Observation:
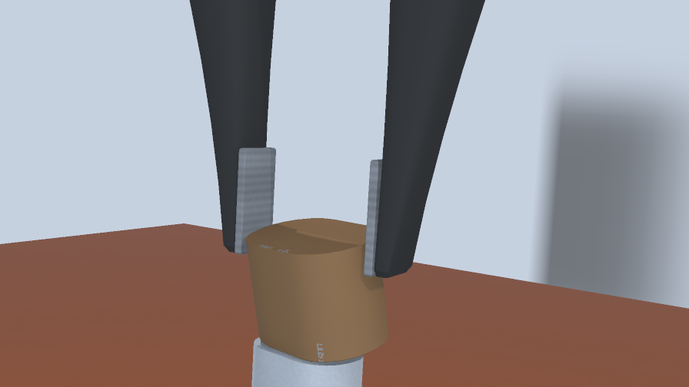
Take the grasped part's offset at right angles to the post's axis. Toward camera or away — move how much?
2.2 mm toward the camera.
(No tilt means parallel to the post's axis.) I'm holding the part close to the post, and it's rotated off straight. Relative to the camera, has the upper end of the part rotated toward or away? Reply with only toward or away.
toward
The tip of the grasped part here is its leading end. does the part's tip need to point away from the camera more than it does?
no
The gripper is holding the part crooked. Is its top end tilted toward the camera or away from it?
toward
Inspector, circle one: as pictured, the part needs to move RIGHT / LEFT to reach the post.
Left
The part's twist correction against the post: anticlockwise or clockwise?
The twist correction is anticlockwise.
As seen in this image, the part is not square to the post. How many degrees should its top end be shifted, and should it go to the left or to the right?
9 degrees, to the right
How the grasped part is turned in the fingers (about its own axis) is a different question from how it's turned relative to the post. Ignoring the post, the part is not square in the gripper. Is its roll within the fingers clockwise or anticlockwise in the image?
Clockwise
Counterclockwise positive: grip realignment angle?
+17°
